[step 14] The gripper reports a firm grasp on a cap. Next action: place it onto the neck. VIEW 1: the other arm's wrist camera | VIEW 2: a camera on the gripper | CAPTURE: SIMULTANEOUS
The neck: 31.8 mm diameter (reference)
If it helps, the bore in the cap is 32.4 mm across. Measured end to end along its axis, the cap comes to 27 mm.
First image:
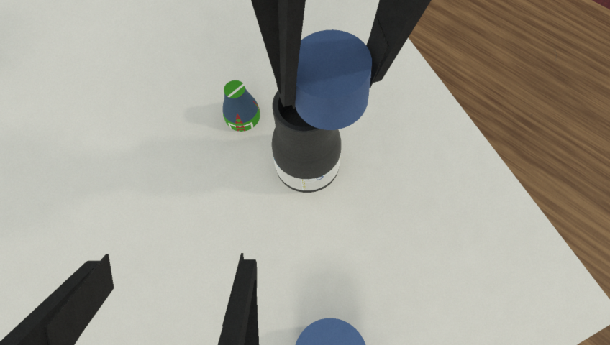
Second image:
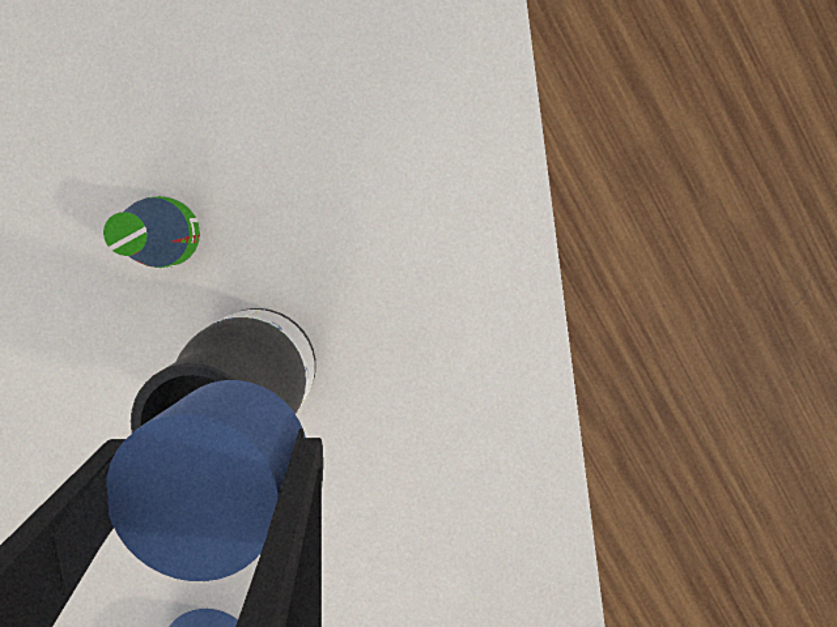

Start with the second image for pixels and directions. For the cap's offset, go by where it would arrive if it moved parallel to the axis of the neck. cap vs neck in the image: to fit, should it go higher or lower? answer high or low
high
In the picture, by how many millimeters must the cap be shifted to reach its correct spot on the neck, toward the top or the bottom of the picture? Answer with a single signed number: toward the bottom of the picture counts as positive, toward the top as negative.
-4.3 mm
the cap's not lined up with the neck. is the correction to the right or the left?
to the left
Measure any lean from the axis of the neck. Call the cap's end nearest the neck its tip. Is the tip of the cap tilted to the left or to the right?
The tip is tilted to the right.
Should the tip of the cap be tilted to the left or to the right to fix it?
The tip should be tilted to the left.
